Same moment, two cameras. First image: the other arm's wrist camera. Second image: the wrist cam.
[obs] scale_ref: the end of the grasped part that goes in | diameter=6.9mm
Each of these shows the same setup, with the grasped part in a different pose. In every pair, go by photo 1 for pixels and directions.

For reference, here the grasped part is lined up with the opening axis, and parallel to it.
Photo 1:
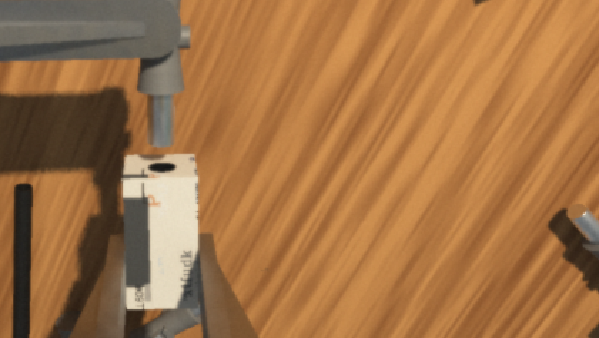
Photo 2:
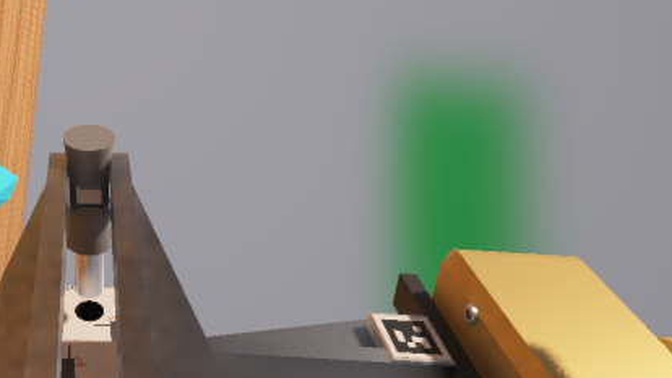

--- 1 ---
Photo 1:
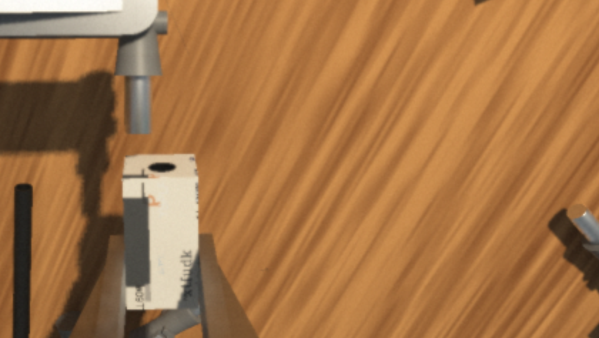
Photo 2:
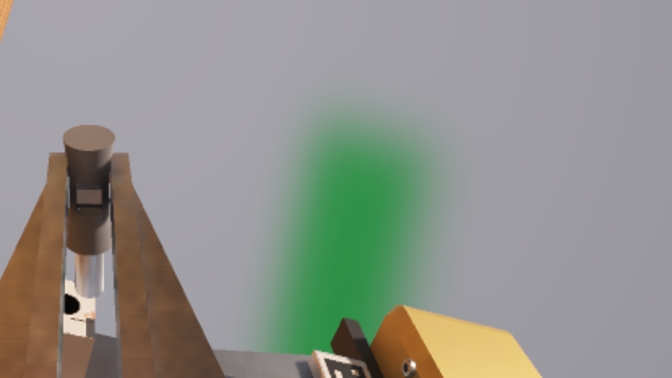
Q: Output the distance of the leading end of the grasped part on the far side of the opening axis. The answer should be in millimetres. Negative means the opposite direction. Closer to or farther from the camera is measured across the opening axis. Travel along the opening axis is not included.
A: -4
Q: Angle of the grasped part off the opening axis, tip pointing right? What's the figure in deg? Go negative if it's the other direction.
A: -1
